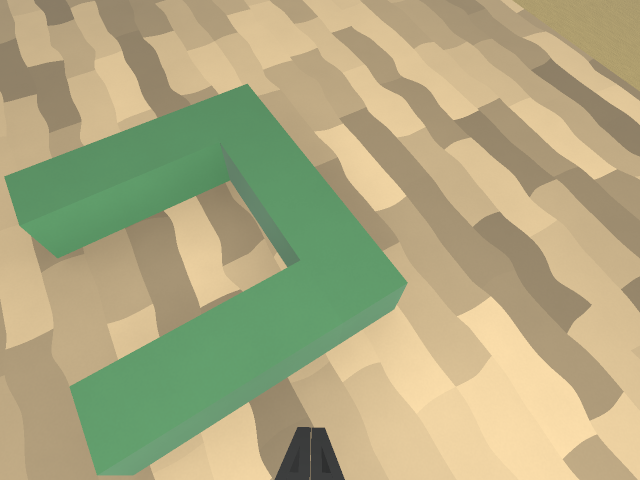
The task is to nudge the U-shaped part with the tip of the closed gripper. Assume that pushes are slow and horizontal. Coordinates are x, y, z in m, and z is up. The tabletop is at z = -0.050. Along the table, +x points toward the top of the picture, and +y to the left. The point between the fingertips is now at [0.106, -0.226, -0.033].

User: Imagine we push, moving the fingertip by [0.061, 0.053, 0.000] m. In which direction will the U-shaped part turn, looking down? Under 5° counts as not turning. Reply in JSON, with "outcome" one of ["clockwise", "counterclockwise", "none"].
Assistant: {"outcome": "clockwise"}

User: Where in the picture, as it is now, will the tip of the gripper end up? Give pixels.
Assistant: [176, 266]
